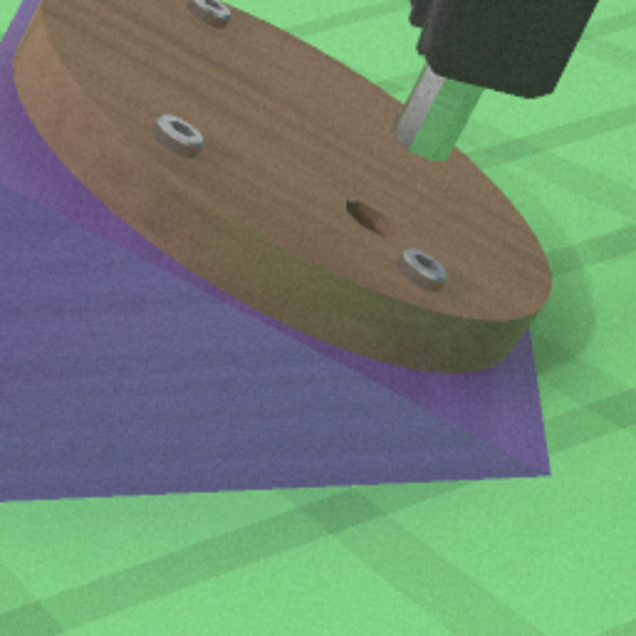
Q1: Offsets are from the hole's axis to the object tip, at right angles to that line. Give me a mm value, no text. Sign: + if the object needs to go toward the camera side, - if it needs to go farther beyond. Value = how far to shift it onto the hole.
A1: -2
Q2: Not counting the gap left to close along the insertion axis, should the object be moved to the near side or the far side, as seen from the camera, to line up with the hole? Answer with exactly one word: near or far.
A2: far
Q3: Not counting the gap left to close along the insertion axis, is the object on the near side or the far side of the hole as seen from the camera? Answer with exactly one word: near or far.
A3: near
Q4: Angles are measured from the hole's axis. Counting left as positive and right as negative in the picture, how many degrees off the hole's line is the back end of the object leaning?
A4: 5°
